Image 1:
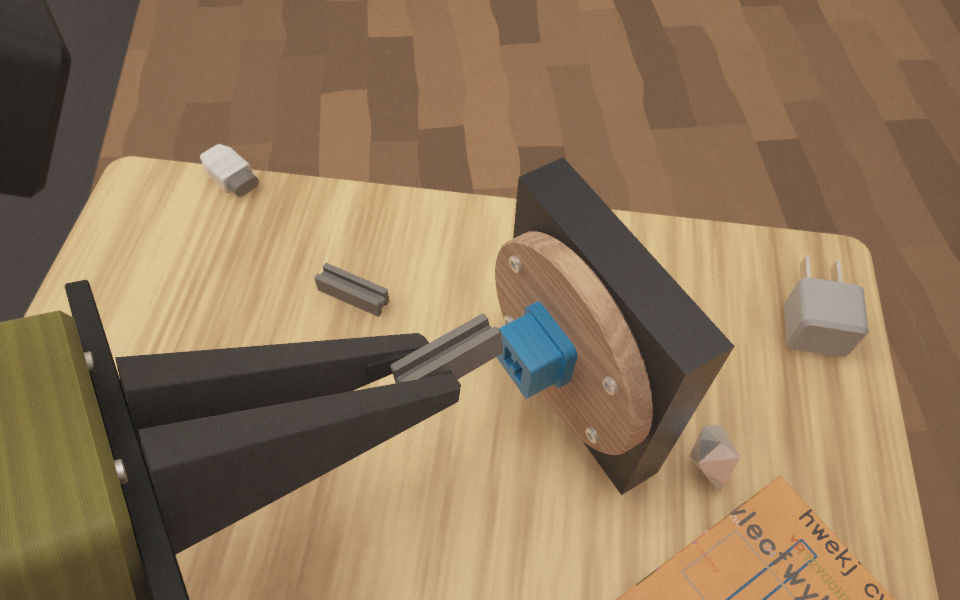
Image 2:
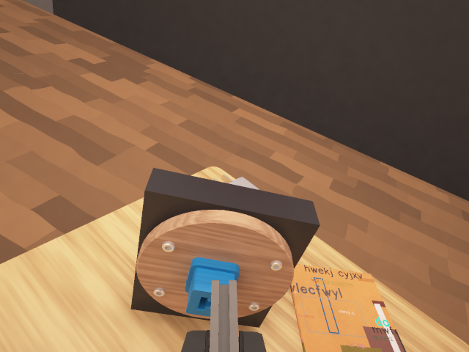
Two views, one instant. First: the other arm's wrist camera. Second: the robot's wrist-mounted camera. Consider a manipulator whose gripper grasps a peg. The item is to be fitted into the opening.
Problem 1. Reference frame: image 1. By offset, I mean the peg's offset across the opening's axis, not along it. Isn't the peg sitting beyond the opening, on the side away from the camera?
No

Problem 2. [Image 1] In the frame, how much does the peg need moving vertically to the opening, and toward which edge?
11.0 mm, toward the bottom edge

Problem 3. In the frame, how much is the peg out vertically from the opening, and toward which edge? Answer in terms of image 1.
11.0 mm, toward the top edge

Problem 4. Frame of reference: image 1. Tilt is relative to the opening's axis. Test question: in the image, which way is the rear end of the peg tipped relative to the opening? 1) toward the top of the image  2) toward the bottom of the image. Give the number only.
2

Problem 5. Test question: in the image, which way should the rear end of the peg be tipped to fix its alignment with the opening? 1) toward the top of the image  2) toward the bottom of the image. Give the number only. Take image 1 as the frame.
1
